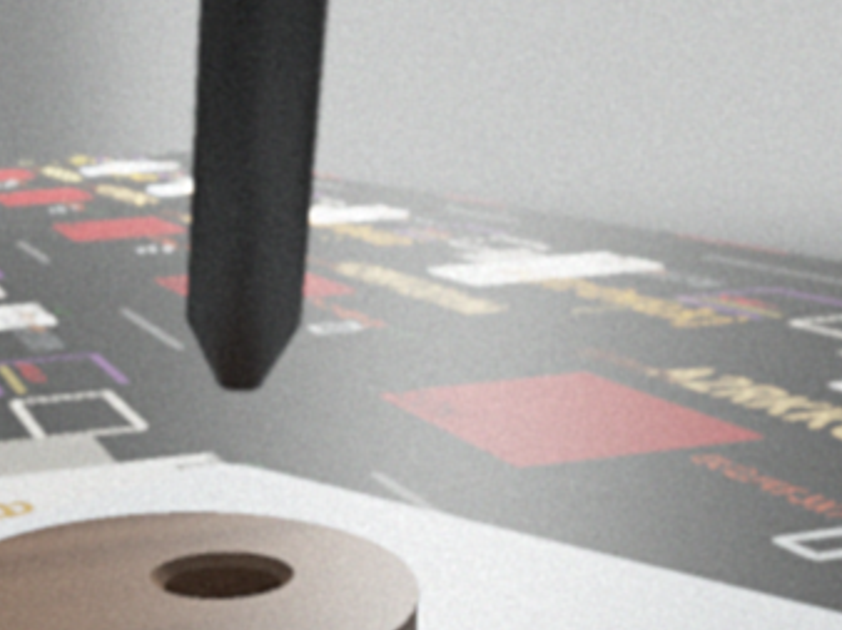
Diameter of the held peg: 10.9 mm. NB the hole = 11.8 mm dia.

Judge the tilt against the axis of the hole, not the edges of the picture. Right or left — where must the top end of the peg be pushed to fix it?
It must be pushed to the left.
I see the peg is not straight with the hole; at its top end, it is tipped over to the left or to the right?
It is tipped to the right.
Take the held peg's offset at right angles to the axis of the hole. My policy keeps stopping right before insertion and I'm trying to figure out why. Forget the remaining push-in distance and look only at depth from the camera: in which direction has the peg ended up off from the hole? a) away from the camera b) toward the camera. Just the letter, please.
a
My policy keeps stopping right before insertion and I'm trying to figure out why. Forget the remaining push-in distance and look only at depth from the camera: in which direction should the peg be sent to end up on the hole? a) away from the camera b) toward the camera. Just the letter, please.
b
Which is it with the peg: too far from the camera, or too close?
Too far from the camera, 1.2 mm.
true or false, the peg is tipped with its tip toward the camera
false
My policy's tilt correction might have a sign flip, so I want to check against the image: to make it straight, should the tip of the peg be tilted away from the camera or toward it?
The tip should be tilted toward the camera.
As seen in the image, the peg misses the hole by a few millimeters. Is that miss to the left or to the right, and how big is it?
To the right, 2.2 mm
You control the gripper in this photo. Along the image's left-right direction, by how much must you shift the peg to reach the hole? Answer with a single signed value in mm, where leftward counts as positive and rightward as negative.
+2.2 mm
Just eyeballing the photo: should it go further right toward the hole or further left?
It should go further left.
